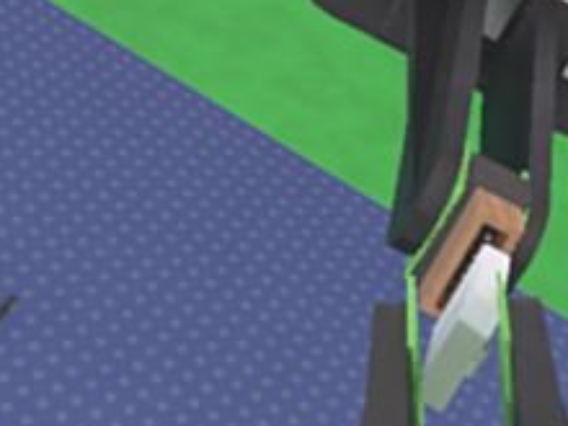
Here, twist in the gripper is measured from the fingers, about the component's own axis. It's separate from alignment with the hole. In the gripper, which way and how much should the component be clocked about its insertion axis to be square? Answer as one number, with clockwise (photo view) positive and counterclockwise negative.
-32°

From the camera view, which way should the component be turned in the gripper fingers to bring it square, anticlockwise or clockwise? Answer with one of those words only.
anticlockwise

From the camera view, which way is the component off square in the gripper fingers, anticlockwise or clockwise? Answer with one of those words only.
clockwise

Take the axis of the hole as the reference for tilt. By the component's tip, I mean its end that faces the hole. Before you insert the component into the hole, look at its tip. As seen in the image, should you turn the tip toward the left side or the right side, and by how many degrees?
The left side, 7 degrees

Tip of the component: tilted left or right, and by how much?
Right by 7°

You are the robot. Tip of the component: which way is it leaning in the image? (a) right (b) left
a
